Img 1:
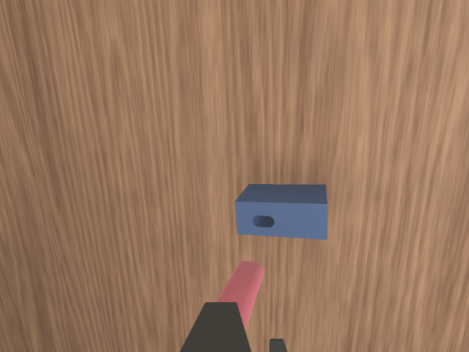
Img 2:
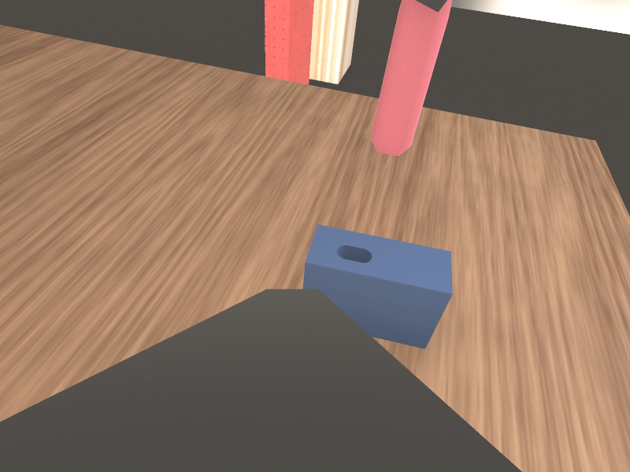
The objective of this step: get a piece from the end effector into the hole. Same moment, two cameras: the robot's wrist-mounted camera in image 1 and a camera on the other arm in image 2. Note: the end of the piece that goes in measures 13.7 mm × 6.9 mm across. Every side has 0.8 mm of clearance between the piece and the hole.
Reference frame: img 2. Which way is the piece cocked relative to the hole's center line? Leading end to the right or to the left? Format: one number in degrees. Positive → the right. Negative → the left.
-2
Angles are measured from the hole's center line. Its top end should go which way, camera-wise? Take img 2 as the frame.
Toward the camera.
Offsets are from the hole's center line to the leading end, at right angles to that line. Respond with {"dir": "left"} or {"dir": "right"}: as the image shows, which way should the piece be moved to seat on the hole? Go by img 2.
{"dir": "left"}
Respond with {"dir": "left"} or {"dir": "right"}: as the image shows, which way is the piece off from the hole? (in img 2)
{"dir": "right"}
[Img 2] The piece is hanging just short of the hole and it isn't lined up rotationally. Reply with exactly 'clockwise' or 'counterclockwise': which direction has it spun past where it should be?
clockwise
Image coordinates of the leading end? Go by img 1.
x=252, y=265
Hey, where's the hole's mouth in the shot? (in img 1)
x=263, y=221
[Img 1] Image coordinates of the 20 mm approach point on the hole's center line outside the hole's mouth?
x=257, y=235
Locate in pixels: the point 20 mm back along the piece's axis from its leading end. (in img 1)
x=242, y=286
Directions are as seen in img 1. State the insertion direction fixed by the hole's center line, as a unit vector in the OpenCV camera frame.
[0.28, -0.26, 0.92]
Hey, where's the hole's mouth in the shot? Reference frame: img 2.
x=354, y=253
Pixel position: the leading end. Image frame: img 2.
x=387, y=151
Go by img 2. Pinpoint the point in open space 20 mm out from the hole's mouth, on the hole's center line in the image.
x=361, y=218
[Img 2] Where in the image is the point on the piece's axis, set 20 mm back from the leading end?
x=403, y=92
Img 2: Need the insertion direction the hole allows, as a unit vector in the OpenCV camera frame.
[-0.07, 0.72, 0.69]
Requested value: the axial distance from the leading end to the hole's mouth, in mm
52
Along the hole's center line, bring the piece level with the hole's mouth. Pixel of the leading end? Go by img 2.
x=363, y=256
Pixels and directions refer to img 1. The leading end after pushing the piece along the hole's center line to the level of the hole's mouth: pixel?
x=269, y=222
